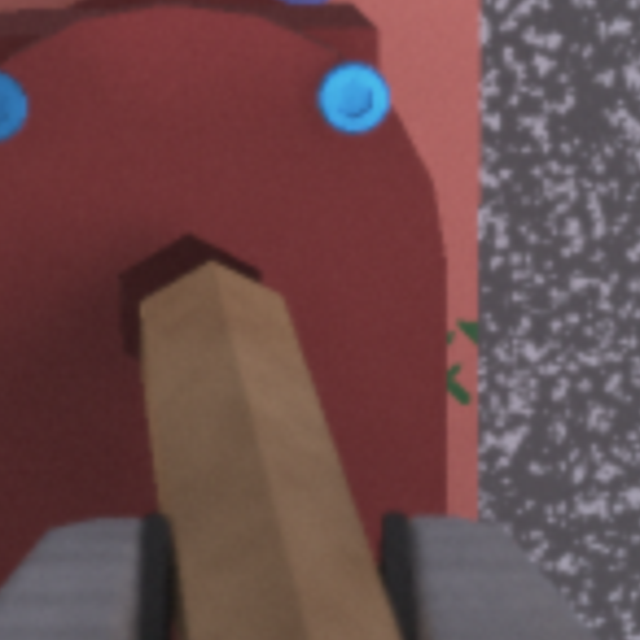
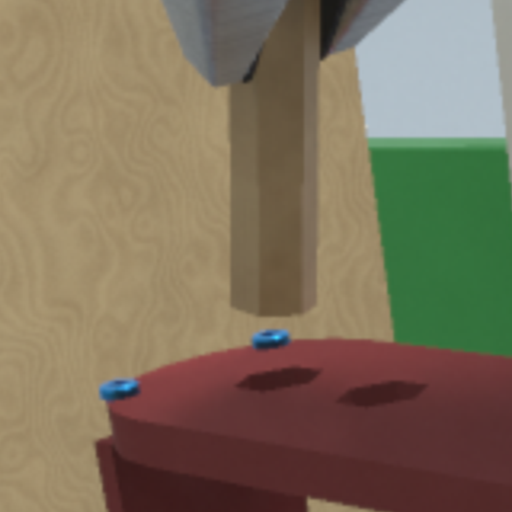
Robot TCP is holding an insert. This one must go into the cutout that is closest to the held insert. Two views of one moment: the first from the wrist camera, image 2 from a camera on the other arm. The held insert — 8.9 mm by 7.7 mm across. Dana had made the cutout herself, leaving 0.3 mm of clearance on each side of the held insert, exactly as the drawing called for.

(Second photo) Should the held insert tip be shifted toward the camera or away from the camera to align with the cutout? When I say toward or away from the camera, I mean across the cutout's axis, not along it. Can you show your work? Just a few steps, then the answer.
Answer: The second photo: tip at (274, 306), cutout at (278, 378)
The first photo: tip at (212, 336), cutout at (191, 311)
Let g be the gap along the axis, d the offset away from the second photo's camera, and s the offset to the right in the second photo
s ≈ 0.7 mm
In the second photo it looks 7.3 mm out along the axis: 0.97 g + 0.23 d = 7.3
In the first photo it looks 1.3 mm out along the axis: 0.25 g - 0.79 d + 0.56 s = 1.3
Solving: g = 7.3 mm, d = 1.1 mm
=> Toward

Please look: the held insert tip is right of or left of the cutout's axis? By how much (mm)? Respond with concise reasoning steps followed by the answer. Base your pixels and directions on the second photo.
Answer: Tip at (274, 306), cutout at (278, 378)
Gap along the axis ≈ 7.2 mm
Pushed straight in, it lands at (284, 375)
Its miss has a component of 6.3 px right
Scale that way ≈ 9.69 px/mm
Offset = 6.3 / 9.69 = 0.7 mm
=> 0.7 mm right

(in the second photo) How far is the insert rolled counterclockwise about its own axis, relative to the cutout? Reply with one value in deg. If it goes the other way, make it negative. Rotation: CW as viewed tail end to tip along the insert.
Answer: -1

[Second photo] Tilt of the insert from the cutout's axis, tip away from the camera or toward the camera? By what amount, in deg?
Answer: 3° away
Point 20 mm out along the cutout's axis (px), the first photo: (189, 416)
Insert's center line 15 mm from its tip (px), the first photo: (241, 461)
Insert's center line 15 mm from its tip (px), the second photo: (274, 157)
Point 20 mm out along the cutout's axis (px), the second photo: (248, 182)
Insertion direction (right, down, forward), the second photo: [0.13, 0.91, 0.40]
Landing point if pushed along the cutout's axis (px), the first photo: (211, 303)

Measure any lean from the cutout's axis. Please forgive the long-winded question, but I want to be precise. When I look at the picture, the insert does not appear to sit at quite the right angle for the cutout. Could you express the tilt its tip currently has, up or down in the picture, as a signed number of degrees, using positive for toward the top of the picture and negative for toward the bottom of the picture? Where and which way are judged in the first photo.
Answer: +8°

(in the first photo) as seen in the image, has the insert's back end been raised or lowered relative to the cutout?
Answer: it's been lowered.
